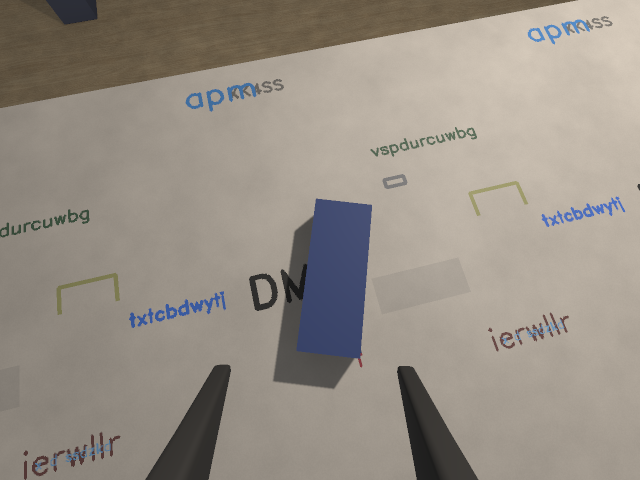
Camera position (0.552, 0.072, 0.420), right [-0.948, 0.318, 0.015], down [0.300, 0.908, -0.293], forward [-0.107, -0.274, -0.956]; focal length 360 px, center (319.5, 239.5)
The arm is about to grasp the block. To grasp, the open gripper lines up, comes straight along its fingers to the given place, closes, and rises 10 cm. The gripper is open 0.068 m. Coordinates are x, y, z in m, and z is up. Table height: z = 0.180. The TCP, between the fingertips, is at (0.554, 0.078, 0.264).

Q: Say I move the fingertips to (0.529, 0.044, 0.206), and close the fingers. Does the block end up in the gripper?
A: Yes.

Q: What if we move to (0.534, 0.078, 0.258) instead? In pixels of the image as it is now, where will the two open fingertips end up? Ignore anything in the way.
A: (279, 351) and (437, 353)

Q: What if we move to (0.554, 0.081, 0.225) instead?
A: (249, 370) and (383, 371)

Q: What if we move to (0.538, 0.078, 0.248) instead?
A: (273, 354) and (422, 355)

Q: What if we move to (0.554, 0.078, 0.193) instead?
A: (257, 362) and (371, 363)
